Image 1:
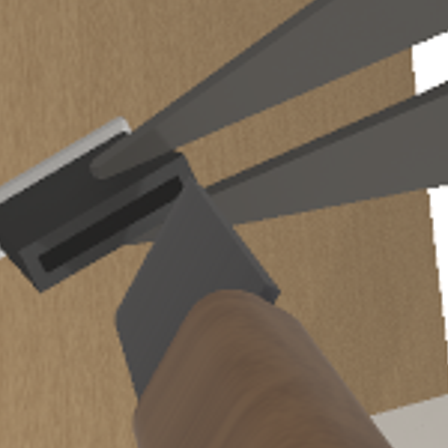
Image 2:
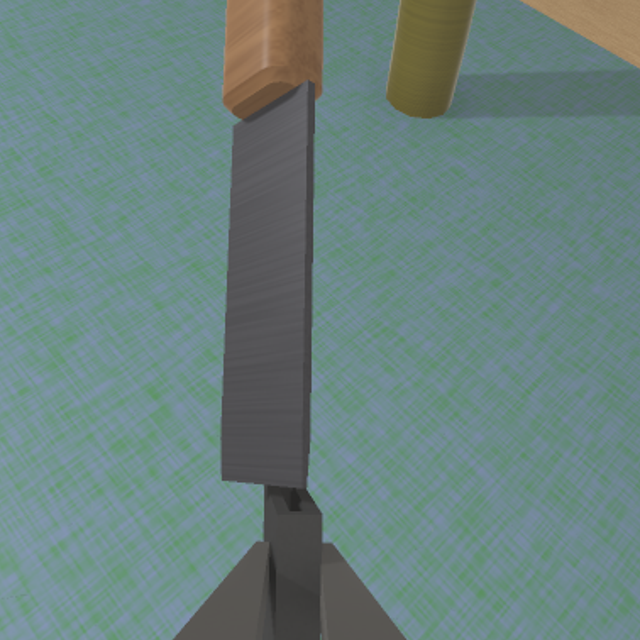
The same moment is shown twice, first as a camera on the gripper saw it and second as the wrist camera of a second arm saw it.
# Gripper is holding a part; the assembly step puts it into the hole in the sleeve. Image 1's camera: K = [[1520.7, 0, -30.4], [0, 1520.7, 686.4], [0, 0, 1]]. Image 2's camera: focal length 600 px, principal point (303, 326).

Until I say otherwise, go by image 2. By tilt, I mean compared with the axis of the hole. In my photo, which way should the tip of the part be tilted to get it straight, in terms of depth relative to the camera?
Away from the camera

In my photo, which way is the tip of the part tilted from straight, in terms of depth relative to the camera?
Toward the camera

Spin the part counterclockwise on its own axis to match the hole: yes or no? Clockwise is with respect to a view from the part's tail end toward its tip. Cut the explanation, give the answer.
no

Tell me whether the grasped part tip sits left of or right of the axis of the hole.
left

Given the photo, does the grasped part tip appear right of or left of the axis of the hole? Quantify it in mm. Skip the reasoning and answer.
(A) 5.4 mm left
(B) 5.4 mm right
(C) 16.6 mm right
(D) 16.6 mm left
A

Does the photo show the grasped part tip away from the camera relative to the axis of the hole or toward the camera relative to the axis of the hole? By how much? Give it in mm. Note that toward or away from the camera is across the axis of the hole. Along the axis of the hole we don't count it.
toward, 4.4 mm

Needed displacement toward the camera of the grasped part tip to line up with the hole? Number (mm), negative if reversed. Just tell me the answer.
-4.4
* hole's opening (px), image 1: (111, 224)
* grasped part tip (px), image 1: (153, 247)
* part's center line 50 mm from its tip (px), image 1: (191, 328)
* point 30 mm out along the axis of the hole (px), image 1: (155, 254)
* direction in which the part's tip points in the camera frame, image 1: [0.01, -0.46, 0.89]
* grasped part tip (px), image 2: (261, 484)
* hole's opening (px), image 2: (290, 494)
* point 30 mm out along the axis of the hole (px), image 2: (293, 334)
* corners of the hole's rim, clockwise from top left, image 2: (275, 480), (290, 480), (307, 511), (289, 511)
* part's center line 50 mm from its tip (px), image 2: (268, 220)
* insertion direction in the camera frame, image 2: [-0.02, 1.00, -0.05]
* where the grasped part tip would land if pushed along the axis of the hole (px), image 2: (260, 499)
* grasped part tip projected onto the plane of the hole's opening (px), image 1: (149, 245)
